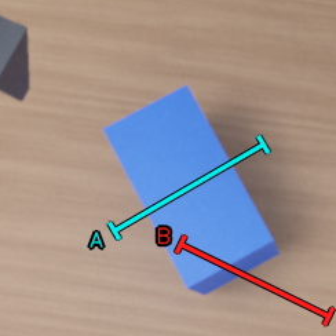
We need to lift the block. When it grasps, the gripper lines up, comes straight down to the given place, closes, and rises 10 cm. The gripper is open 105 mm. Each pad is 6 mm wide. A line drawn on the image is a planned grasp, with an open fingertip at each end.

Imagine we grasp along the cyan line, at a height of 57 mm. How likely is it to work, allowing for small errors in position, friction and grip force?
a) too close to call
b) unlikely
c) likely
c
